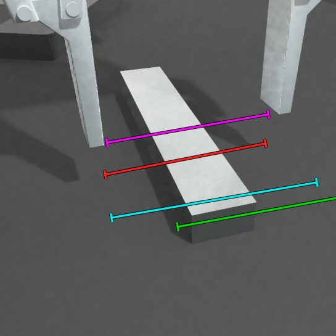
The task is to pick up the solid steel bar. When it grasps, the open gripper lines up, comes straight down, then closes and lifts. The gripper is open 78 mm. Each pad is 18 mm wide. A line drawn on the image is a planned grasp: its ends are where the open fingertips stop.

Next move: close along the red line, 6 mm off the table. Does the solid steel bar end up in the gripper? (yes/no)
yes
